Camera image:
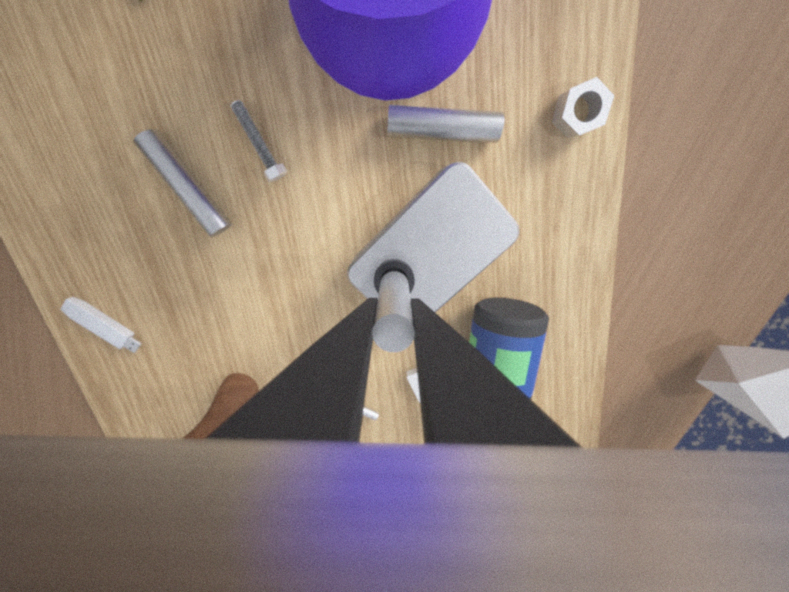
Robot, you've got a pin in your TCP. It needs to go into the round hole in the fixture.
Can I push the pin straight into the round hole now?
Yes. It's lined up and straight, so push it straight in.
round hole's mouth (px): (394, 281)
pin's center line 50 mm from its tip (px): (393, 332)
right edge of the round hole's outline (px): (408, 281)
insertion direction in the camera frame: [0.01, -0.32, 0.95]
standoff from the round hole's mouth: 5.2 mm
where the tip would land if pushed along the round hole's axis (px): (394, 281)
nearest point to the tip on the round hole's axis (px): (394, 284)
